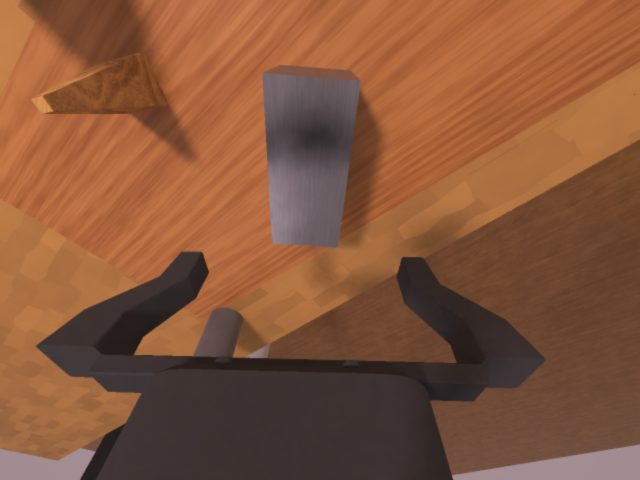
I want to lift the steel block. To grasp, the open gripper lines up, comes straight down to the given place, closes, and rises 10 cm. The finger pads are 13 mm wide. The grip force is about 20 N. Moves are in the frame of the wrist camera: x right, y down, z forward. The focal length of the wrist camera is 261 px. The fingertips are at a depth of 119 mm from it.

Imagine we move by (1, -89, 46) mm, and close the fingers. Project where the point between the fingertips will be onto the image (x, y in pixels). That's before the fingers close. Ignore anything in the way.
(308, 116)

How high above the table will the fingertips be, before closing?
38 mm

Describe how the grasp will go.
It swings in the fingers, since they grip too far from its center of mass.
